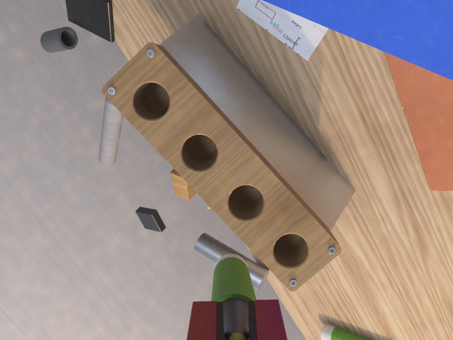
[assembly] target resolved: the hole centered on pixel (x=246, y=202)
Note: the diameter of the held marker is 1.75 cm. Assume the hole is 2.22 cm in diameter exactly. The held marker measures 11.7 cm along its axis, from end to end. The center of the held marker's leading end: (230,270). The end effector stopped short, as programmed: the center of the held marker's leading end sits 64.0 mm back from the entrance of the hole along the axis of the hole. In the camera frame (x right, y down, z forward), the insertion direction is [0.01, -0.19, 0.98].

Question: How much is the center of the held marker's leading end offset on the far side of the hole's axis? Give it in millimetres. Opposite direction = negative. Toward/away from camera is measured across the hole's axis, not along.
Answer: 18.7
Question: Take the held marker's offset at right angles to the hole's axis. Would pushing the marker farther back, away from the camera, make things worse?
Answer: Yes
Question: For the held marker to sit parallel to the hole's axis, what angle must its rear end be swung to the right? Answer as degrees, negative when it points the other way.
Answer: -1
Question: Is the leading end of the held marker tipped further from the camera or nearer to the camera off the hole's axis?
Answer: further
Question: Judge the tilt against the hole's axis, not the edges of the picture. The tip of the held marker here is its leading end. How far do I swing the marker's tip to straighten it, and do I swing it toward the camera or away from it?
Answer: 11°, toward the camera
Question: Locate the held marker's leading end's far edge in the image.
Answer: (232,285)
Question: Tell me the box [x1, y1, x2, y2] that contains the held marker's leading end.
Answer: [215, 255, 246, 285]
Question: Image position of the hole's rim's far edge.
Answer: (247,219)
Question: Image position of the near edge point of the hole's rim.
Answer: (245,185)
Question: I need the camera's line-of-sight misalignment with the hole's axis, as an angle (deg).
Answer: 14
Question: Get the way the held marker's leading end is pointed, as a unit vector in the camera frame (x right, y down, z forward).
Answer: [0.00, 0.00, 1.00]
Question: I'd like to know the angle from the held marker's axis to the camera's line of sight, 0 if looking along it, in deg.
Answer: 11
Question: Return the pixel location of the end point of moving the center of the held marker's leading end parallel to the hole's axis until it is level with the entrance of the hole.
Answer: (230,232)
